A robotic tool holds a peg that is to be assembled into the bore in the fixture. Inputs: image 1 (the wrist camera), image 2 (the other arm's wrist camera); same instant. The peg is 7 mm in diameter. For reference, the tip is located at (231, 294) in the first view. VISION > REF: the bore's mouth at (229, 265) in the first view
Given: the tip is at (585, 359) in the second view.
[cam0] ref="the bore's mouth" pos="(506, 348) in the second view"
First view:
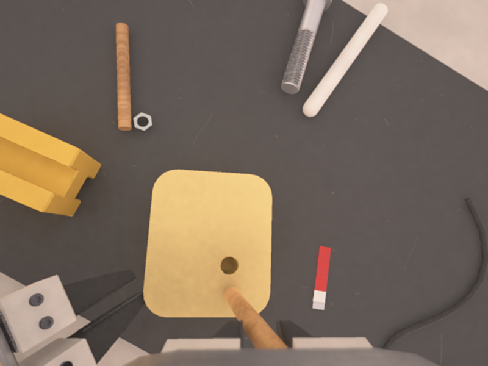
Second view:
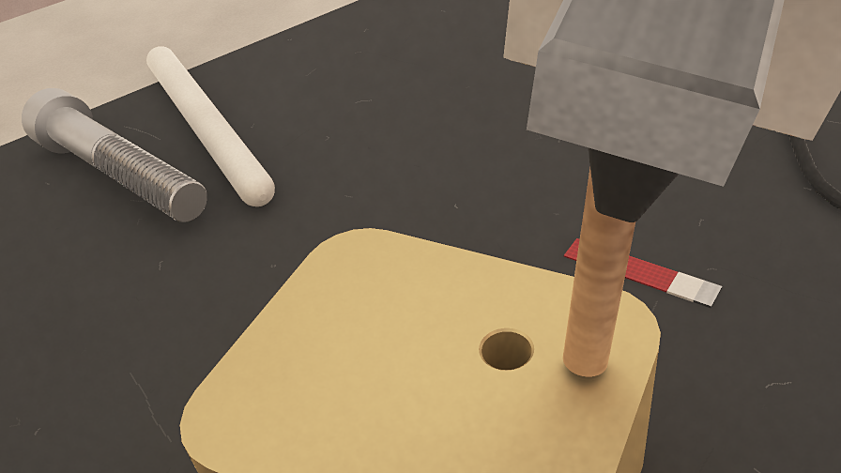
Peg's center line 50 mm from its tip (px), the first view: (265, 340)
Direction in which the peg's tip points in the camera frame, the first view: [-0.23, 0.10, 0.97]
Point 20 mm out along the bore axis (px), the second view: (501, 258)
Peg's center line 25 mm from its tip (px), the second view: (606, 234)
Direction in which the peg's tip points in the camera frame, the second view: [0.01, 0.79, 0.62]
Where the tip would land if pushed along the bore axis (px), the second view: (585, 363)
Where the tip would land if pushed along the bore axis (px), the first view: (231, 294)
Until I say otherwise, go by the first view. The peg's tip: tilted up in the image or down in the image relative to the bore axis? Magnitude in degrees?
Up, 3.8 degrees
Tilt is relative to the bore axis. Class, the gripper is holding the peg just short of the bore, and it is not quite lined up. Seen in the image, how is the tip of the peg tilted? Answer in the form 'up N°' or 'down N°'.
up 3.8°
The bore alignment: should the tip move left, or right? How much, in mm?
Left, 1.1 mm
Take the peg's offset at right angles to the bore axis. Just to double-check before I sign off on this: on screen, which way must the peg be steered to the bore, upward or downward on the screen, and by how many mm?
Upward, 12.7 mm
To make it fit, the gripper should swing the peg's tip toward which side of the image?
Right
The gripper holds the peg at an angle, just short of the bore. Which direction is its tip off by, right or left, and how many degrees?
Left, 5.1 degrees
